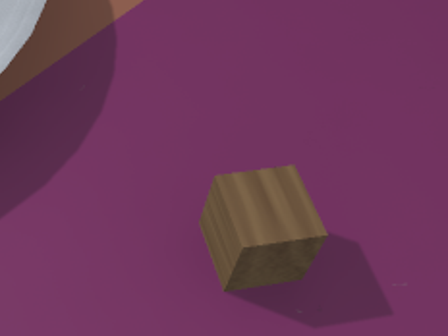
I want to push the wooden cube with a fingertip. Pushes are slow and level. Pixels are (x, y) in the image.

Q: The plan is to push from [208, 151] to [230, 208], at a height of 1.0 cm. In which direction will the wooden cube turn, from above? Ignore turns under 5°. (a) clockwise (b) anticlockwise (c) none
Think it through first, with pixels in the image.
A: In the image, it goes mostly down.
The center of mass is at [259, 228].
The push's line passes left of the center of mass.
Pushing down, left of the center of mass, turns it counterclockwise.
Answer: b
